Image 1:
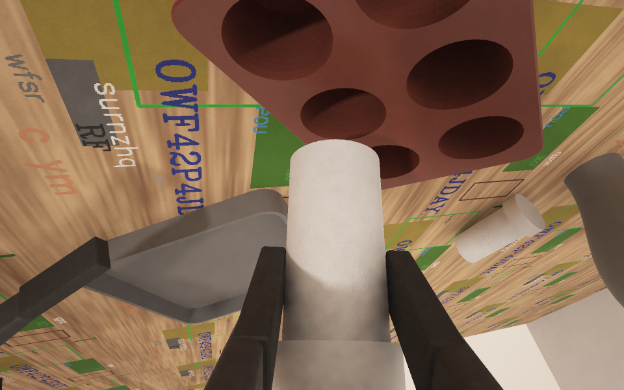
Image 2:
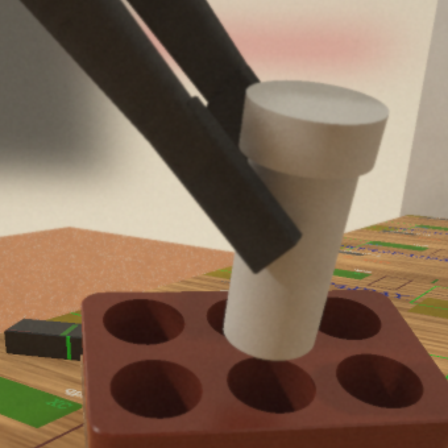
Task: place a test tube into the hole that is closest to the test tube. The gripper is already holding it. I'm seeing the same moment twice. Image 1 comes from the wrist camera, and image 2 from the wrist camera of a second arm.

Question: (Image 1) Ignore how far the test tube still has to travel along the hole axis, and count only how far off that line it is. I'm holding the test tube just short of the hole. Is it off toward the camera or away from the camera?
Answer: It's off toward the camera.
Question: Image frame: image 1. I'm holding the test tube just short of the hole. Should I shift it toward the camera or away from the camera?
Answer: I should shift it away from the camera.
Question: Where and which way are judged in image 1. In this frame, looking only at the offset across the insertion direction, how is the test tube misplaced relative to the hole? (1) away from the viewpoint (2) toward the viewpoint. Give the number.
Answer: 2
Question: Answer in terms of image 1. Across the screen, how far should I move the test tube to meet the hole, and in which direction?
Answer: 2.7 mm to the right
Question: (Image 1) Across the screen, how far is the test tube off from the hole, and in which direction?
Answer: 2.7 mm to the left
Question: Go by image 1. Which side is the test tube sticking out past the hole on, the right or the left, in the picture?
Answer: left
